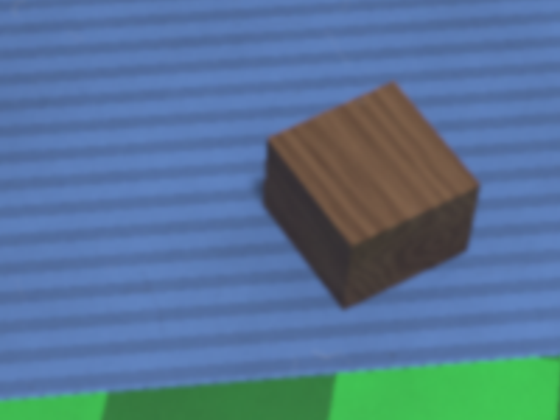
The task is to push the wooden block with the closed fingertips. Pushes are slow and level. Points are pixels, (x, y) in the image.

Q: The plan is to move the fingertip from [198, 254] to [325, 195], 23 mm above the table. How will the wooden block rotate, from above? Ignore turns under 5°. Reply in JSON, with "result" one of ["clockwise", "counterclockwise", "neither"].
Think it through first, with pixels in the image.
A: In the image, it goes mostly right.
The center of mass is at [368, 195]. Projected to the push's height, it's at [371, 176].
The push's line passes through the center of mass.
Pushing right, through the center of mass, slides it with almost no turn.
Answer: {"result": "neither"}
